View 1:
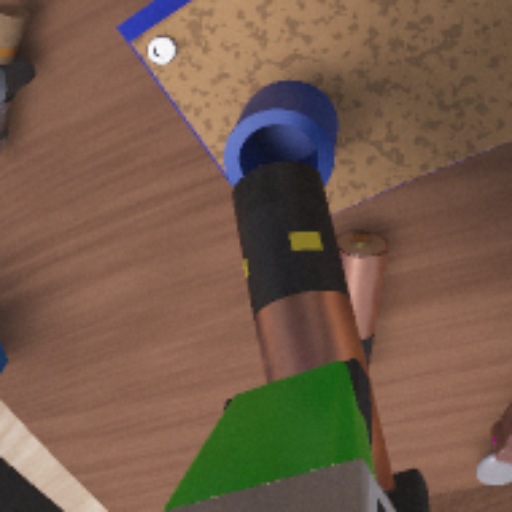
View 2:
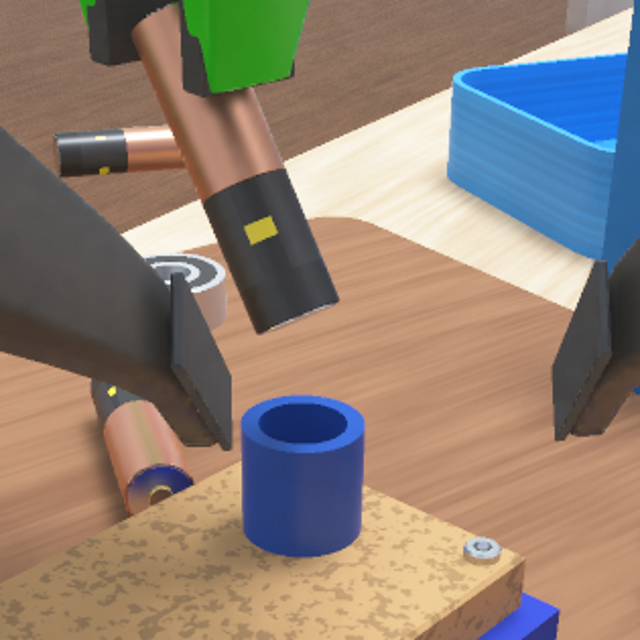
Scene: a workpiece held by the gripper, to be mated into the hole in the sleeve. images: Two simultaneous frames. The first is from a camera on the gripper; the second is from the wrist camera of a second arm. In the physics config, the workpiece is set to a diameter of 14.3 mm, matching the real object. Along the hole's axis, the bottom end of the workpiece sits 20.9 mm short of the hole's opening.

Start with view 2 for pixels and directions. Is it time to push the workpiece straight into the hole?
No. Swing the workpiece's rear end 23° to the right and 26° toward the viewer, pivoting on its leading end. Move the workpiece 0.8 mm to the right and 4.9 mm away from the viewer. Then push it straight in.
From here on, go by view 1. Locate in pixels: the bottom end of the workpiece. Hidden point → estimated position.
(276, 186)
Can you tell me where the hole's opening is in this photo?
(278, 160)
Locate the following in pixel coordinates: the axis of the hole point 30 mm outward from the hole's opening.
(255, 238)
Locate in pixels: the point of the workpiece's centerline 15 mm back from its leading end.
(293, 268)
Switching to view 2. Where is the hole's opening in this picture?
(303, 422)
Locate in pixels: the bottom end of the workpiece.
(299, 319)
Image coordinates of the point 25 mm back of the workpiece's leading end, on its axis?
(236, 169)
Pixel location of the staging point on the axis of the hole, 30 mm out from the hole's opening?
(304, 253)
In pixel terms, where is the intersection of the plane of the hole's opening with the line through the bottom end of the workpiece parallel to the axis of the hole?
(298, 436)
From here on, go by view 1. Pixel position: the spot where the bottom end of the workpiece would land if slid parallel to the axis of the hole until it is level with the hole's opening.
(290, 139)
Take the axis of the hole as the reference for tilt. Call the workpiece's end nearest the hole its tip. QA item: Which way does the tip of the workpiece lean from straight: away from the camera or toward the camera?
The tip leans 27° toward the camera.
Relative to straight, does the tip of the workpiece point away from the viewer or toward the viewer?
toward
